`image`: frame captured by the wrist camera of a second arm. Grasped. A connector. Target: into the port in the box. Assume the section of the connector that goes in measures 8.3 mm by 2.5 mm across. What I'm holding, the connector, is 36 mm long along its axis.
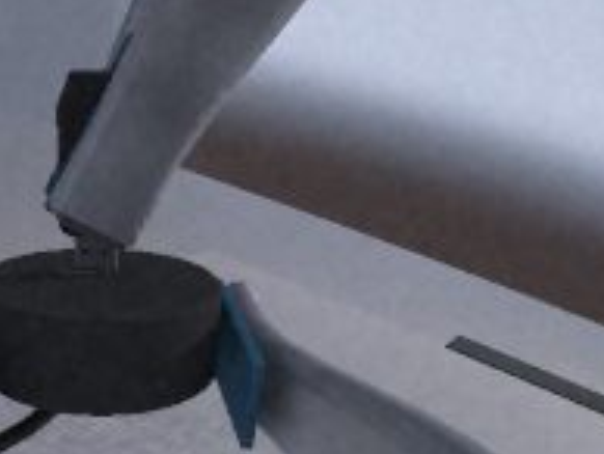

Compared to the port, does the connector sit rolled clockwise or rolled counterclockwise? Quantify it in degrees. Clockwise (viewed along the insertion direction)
Hard to tell from this view: probably between 34° clockwise and 1° clockwise. A closer look or another angle would help.
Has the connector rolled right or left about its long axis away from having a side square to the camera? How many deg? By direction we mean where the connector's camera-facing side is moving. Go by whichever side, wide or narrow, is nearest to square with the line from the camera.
Unclear from this view: probably between 25° left and 8° right. I'd look again from closer, or from another side.
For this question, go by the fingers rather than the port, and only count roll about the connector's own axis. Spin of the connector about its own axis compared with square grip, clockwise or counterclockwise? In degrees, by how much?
Can't tell exactly from this view: probably between 38° clockwise and 6° clockwise. A closer look or another angle would help.
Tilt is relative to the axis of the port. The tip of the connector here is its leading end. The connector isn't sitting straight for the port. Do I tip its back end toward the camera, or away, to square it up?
Away
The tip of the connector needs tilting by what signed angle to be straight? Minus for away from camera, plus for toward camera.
+9°
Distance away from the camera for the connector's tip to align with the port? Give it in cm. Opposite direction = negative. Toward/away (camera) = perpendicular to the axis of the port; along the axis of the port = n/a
-0.2
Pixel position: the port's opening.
(81, 272)
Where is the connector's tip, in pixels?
(96, 265)
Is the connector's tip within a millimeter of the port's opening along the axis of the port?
yes
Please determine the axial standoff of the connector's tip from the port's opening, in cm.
0.1
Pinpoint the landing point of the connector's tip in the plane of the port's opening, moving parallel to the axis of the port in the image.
(96, 269)
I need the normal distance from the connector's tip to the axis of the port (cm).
0.3
